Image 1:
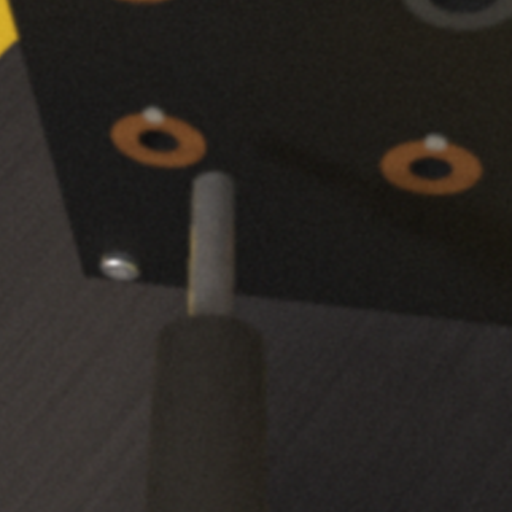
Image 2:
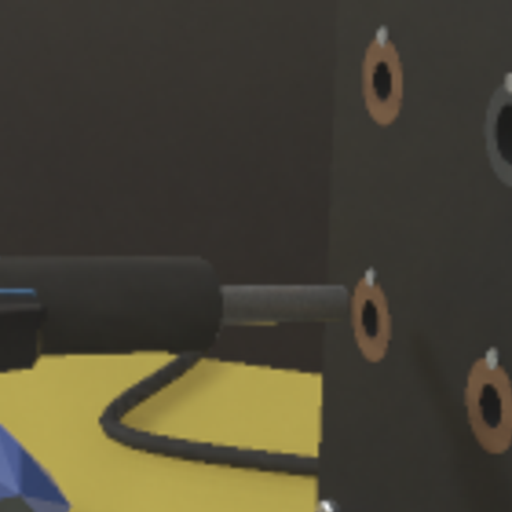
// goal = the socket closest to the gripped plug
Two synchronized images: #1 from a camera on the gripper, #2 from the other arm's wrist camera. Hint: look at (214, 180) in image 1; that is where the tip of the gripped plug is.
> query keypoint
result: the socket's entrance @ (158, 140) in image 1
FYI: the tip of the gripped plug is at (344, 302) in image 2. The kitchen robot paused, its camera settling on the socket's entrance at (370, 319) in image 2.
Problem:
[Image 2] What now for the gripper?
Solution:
Swing the gripped plug's tail end 4° down in the image and 9° away from the camera, pivoting on its leading end. Move the gripped plug 2 mm down in the image and 8 mm away from the camera. Then slide it straight in.
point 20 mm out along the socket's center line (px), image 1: (123, 316)
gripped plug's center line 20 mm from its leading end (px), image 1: (209, 364)
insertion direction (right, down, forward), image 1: [0.16, -0.79, 0.59]
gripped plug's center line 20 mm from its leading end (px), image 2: (183, 305)
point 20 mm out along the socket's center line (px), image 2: (209, 336)
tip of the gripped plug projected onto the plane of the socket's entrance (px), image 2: (401, 296)
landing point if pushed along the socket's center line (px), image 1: (224, 120)
